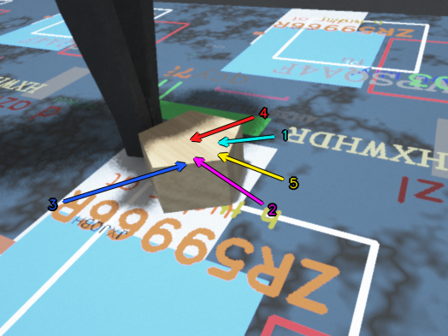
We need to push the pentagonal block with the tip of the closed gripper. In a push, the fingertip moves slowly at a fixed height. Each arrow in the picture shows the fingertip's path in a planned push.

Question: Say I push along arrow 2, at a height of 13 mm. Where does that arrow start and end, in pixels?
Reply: From (261, 203) to (195, 159)

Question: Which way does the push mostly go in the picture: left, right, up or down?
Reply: left

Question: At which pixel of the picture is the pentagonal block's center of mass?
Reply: (193, 159)

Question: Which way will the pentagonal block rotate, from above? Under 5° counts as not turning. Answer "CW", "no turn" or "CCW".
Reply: no turn
